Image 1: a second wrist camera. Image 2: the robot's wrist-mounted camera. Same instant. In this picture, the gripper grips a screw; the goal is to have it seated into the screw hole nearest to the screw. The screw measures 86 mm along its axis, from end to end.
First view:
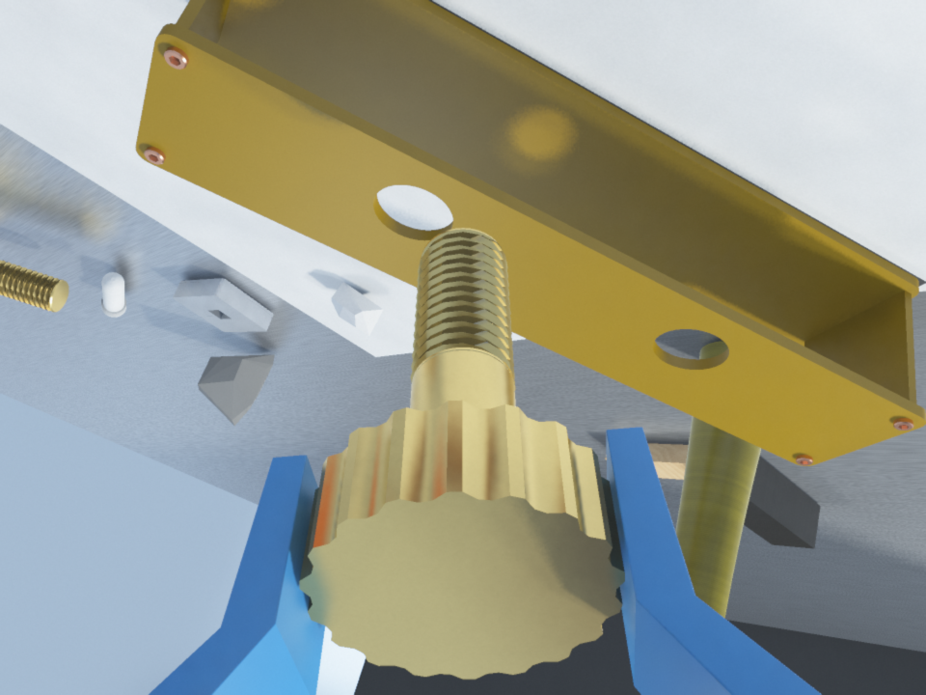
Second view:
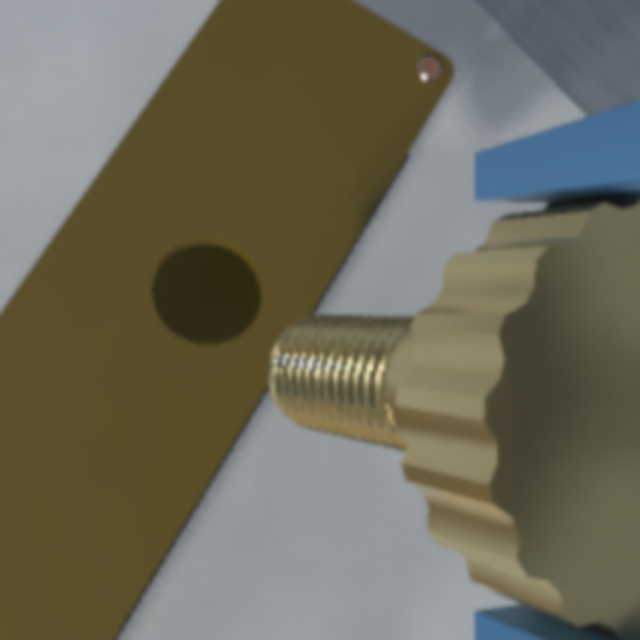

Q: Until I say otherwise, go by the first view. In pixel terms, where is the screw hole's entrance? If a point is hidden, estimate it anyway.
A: (413, 213)
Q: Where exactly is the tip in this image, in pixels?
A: (462, 263)
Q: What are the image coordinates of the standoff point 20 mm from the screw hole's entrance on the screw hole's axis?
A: (392, 274)
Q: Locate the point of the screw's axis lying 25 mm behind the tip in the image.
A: (462, 334)
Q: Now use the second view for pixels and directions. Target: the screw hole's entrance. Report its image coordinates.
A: (207, 290)
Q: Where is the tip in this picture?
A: (318, 371)
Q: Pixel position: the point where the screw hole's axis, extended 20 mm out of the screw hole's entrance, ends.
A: (214, 260)
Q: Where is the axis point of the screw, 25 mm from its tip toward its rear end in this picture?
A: (390, 381)
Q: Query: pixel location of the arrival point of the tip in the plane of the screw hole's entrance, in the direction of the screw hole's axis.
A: (297, 399)
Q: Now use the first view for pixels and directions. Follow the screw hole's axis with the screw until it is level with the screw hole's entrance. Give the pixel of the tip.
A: (487, 176)
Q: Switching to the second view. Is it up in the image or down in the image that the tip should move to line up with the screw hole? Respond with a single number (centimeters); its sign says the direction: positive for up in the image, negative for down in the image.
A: 2.1
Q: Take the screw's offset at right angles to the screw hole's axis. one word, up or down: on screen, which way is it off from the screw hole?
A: down
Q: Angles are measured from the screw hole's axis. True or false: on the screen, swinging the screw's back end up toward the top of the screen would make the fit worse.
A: False
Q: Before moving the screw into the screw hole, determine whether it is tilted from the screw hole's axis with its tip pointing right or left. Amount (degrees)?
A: 17° left
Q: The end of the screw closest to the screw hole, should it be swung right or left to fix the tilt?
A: It should be swung right.
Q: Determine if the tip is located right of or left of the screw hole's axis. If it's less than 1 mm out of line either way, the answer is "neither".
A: right
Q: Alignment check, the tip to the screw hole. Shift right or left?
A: left
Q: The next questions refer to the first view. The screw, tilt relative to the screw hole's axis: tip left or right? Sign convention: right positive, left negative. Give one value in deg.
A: -8
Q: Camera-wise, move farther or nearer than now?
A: Farther
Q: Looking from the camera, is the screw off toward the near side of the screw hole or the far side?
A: Near side
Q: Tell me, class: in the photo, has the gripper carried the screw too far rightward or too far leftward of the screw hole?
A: It has carried it too far rightward.
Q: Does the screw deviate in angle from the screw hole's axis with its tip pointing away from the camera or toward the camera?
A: away
